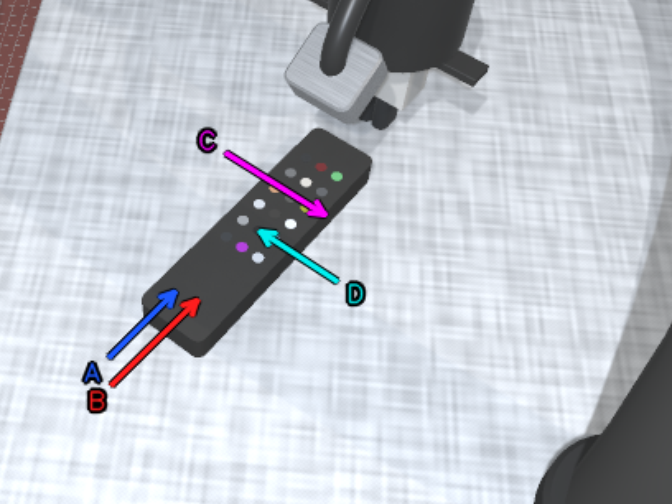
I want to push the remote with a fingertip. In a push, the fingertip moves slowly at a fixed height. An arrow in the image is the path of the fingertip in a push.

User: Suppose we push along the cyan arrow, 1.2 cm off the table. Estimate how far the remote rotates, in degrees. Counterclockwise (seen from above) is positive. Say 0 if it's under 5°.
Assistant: 0
